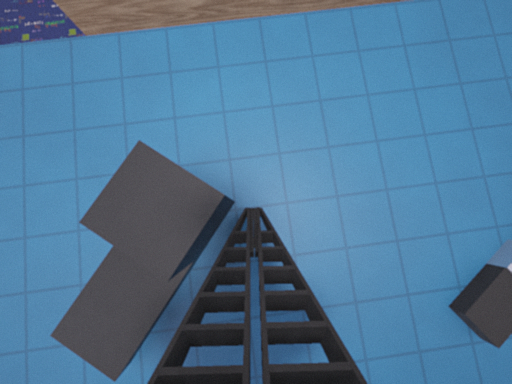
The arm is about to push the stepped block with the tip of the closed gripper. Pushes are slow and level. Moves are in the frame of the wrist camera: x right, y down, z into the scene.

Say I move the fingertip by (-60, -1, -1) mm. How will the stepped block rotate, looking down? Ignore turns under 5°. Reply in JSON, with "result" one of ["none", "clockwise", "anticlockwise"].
{"result": "anticlockwise"}
